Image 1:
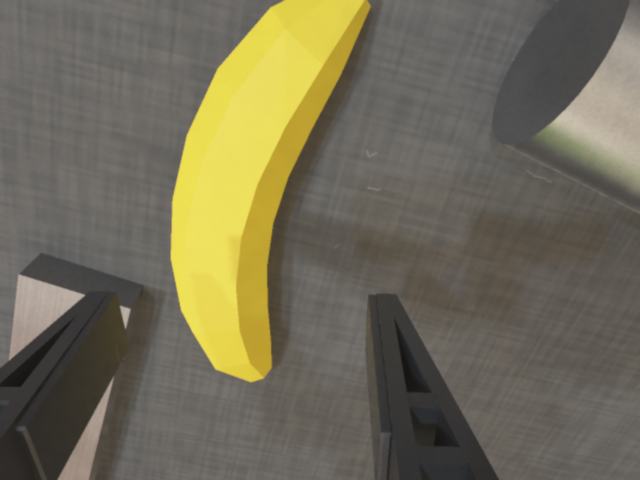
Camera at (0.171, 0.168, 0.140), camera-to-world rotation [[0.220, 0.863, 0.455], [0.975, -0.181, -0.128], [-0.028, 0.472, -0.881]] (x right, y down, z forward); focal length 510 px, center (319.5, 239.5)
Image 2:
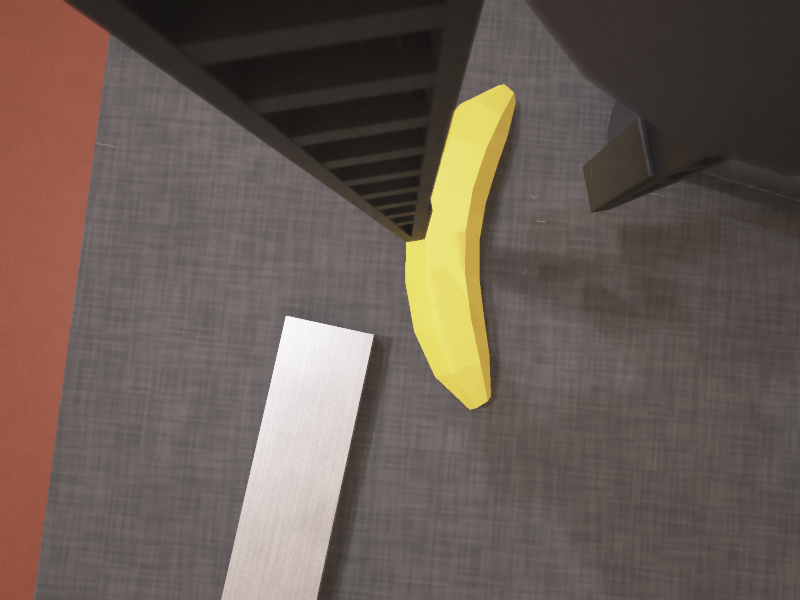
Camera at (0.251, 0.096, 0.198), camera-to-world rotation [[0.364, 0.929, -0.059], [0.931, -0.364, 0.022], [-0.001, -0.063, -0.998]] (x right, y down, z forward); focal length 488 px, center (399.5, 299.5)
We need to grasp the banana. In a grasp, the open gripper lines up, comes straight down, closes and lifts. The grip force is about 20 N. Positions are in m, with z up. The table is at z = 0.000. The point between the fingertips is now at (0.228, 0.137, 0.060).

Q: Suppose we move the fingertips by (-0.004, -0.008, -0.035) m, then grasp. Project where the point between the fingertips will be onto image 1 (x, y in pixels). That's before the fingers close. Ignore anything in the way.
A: (234, 230)

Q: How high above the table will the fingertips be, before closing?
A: 0.024 m

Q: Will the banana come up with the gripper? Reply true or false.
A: false

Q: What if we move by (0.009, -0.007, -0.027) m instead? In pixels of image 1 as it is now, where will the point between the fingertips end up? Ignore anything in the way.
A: (246, 287)
